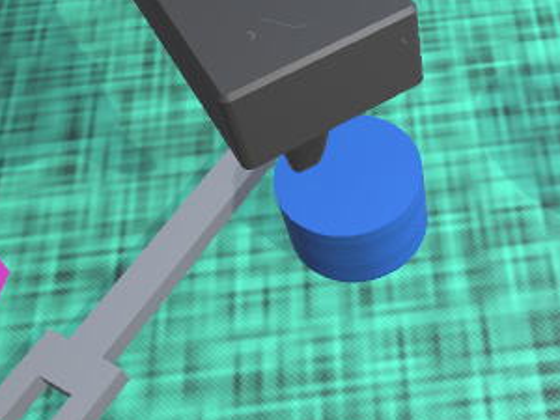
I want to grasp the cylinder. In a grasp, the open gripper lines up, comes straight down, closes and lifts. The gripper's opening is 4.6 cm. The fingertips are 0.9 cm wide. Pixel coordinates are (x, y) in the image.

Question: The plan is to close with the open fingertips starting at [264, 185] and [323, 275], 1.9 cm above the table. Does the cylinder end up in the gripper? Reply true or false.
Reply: false
